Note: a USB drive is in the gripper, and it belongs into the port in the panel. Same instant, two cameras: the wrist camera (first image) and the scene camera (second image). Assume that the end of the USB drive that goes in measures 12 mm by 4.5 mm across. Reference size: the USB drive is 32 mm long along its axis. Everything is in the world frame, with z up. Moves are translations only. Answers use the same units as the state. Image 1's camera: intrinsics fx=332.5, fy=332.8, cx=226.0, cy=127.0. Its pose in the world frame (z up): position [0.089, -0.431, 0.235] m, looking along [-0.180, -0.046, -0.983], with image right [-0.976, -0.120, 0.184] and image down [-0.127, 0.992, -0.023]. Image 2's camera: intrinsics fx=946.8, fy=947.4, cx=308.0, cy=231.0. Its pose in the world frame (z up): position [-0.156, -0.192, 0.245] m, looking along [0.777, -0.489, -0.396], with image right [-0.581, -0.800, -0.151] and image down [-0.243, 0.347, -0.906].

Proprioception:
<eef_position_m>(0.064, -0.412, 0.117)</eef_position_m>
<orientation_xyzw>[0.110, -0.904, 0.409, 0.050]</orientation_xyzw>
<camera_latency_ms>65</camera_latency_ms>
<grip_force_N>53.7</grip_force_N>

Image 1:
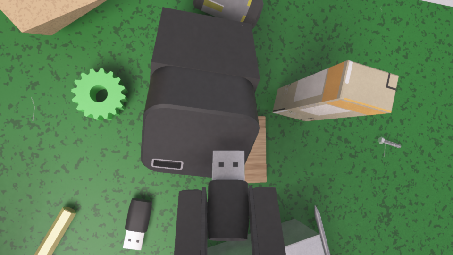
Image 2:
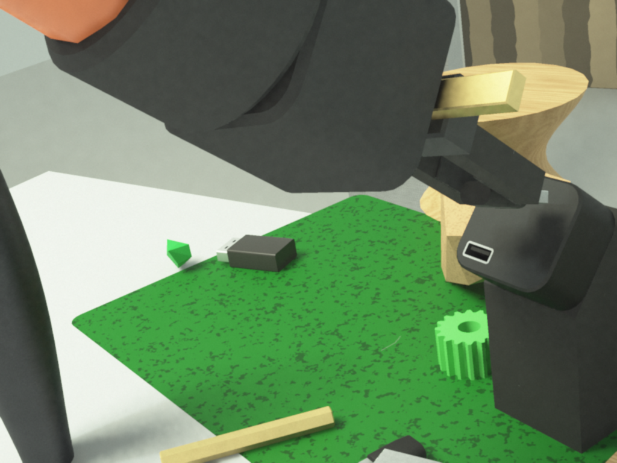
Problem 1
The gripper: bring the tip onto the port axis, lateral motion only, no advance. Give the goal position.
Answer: (0.086, -0.396, 0.099)

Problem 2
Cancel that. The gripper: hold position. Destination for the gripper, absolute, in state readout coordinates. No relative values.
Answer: (0.064, -0.412, 0.117)
